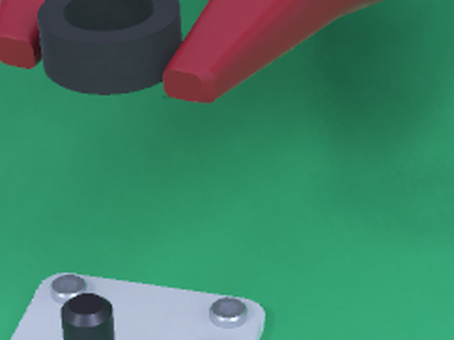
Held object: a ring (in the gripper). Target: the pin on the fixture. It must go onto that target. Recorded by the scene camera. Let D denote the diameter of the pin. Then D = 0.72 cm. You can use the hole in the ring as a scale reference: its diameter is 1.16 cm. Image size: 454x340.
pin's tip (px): (86, 304)
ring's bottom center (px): (113, 61)
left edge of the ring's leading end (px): (43, 67)
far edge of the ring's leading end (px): (110, 30)
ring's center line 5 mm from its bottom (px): (110, 26)
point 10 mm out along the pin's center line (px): (81, 244)
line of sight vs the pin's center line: 52 degrees
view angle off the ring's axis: 63 degrees
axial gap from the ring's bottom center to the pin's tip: 30.4 mm
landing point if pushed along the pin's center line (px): (124, 253)
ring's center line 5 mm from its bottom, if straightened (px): (111, 26)
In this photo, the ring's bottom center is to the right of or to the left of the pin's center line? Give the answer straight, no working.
right
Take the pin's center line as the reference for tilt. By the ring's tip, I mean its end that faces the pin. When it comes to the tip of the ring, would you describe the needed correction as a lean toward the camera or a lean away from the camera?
Away
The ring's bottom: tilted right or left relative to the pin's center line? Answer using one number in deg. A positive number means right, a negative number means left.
1
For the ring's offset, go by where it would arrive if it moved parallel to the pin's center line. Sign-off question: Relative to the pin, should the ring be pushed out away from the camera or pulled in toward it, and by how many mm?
In toward the camera, 11.1 mm
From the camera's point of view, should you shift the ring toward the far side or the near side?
The near side
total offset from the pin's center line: 12.5 mm
